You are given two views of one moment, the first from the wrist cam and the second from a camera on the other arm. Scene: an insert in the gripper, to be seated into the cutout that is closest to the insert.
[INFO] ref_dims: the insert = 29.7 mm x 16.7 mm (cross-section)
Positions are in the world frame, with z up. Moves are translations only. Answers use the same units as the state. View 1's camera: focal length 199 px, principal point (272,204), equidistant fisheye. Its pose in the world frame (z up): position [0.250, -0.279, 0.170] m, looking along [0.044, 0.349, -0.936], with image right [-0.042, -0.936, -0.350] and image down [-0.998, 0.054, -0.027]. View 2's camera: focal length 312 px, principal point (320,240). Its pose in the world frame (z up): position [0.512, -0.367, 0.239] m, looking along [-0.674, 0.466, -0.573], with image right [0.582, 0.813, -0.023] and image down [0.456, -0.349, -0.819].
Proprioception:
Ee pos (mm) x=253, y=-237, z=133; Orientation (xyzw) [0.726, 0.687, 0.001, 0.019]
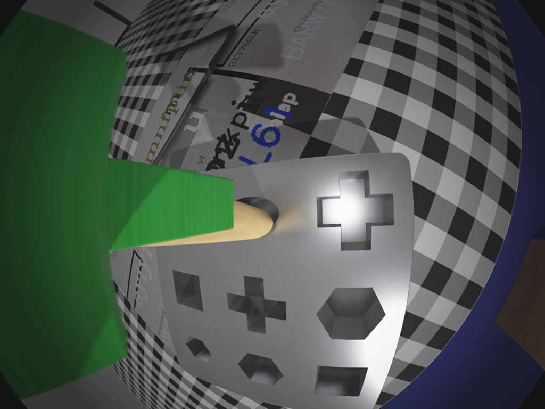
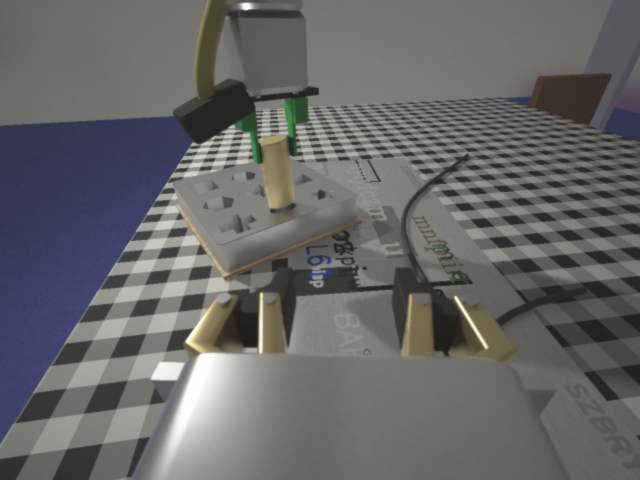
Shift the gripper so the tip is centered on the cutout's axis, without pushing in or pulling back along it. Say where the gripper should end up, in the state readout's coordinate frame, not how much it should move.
x=257, y=-239, z=133
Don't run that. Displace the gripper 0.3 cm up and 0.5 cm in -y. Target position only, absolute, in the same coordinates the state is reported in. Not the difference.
x=253, y=-242, z=136
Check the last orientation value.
[0.726, 0.687, 0.001, 0.019]
